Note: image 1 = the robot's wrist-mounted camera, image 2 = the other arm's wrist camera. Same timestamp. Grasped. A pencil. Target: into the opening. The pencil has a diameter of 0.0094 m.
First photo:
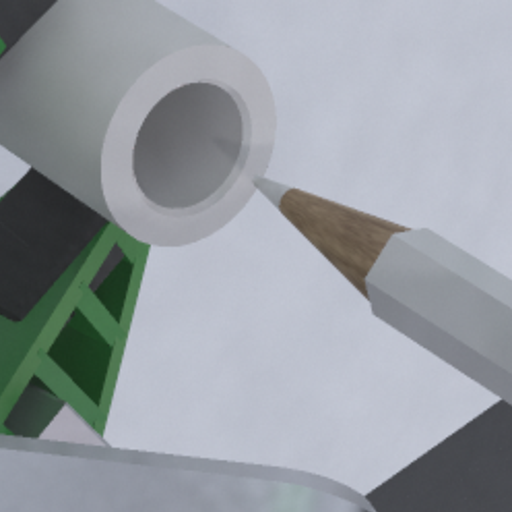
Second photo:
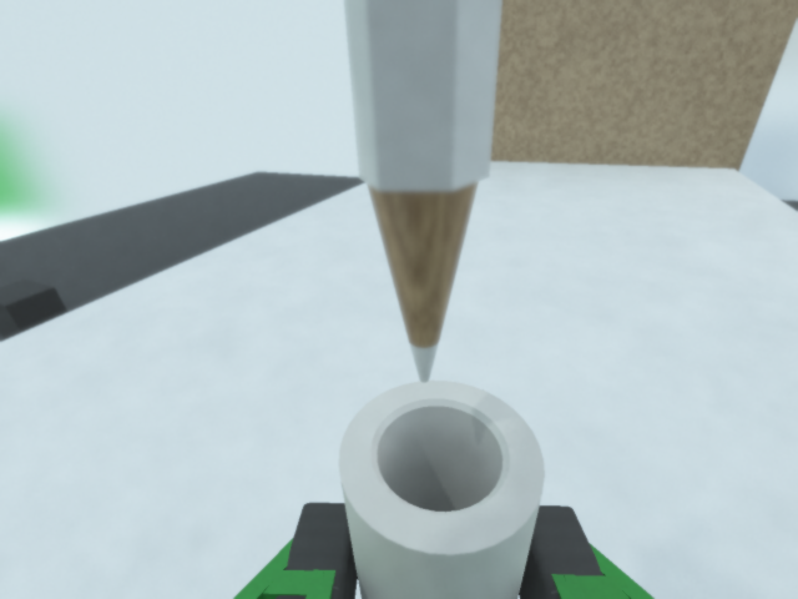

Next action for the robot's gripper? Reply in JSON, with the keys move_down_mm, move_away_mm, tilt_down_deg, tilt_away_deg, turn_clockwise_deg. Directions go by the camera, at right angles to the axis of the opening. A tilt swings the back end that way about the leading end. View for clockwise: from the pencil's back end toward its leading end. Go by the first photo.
{"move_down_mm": 0.8, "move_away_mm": 1.3, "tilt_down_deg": 0, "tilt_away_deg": 0, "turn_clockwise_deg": 0}
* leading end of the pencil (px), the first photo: [255, 179]
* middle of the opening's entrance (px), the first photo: [194, 150]
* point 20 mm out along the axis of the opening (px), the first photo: [339, 244]
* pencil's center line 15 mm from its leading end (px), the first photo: [370, 252]
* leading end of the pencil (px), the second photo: [424, 379]
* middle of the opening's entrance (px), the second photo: [438, 447]
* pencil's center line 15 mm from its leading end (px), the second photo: [422, 226]
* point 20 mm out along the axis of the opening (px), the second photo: [442, 277]
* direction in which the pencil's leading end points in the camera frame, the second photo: [0.04, 0.88, 0.48]
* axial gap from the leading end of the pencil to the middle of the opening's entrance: 9 mm
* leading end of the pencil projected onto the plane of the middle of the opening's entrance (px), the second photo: [424, 445]
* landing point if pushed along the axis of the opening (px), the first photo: [190, 137]
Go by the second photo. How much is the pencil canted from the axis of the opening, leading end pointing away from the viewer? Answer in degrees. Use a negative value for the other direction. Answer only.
0
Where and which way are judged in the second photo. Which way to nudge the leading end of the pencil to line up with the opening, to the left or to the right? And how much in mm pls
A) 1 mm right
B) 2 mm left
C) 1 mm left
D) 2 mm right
D
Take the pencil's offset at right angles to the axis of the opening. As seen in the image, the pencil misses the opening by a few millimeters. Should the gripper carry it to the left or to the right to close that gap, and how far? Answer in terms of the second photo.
To the right, 2 mm
